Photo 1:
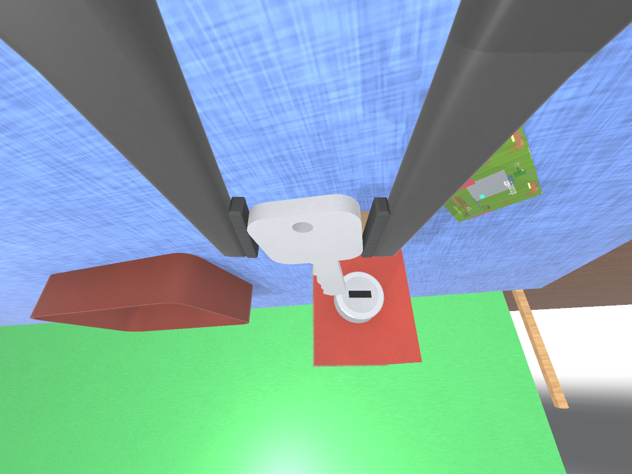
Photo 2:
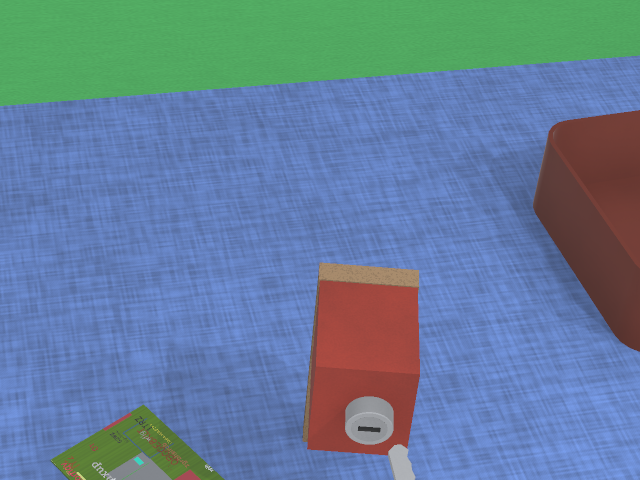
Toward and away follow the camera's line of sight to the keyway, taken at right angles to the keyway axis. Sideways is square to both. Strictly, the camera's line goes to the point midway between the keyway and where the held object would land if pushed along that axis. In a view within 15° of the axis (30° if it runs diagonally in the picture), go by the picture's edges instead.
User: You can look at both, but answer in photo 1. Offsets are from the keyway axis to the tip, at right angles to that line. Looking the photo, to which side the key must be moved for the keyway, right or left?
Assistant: Right
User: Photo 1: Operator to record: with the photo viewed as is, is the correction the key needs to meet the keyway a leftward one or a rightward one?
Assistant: Rightward
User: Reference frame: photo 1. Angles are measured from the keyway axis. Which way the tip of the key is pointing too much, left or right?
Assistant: It points too much to the right.
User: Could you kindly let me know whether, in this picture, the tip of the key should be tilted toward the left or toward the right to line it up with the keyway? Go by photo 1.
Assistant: The tip should be tilted toward the left.
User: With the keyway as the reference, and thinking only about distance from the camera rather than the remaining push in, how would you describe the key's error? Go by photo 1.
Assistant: Closer to the camera than the target
